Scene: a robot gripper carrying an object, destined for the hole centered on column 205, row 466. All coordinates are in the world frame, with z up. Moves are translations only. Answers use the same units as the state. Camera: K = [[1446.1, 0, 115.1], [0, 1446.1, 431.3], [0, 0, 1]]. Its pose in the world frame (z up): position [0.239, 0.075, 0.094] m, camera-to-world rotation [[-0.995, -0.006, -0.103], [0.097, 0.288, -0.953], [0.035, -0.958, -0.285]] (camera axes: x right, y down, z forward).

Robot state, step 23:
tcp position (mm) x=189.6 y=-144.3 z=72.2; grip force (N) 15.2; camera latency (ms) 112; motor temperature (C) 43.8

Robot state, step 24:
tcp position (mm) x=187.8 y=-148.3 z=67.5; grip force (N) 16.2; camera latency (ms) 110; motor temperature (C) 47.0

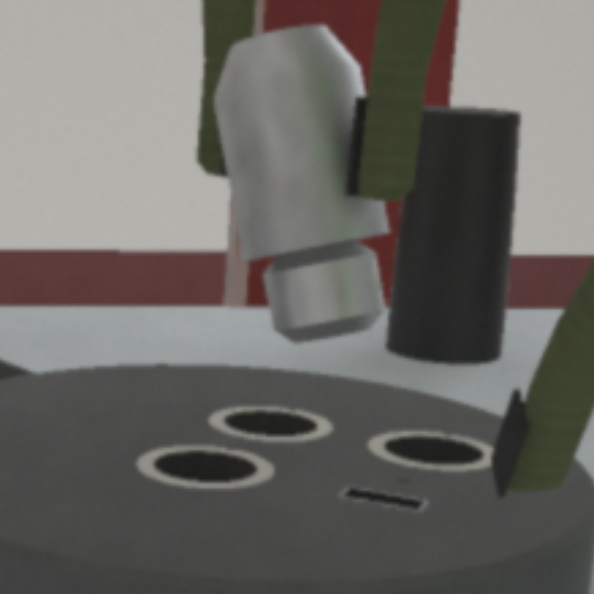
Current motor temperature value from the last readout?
47.0 C
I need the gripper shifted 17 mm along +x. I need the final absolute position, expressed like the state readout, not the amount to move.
x=204.8 y=-148.3 z=67.5
